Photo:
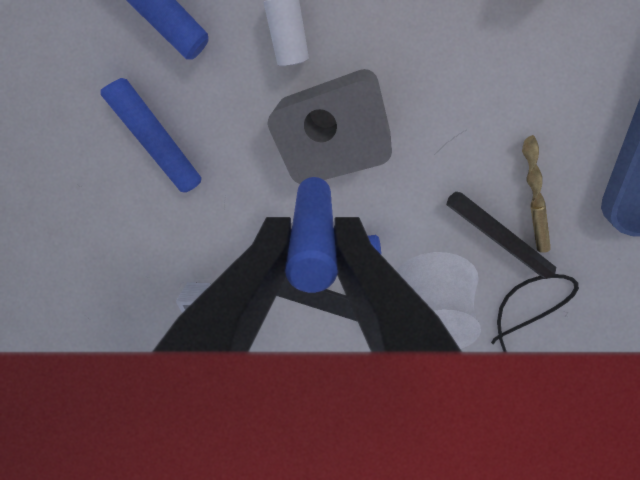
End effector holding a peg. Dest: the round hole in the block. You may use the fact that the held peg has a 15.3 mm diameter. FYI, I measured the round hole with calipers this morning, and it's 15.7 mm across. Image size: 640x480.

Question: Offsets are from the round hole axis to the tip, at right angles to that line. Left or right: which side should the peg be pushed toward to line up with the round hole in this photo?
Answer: left

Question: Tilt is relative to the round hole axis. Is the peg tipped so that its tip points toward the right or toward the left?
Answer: Its tip points toward the left.

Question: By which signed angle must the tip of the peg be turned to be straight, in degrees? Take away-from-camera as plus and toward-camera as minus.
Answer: -11°

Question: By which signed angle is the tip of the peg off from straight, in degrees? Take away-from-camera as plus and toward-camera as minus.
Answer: +11°

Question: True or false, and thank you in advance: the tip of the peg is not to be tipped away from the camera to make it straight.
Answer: True

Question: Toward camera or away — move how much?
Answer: 21 mm toward the camera.
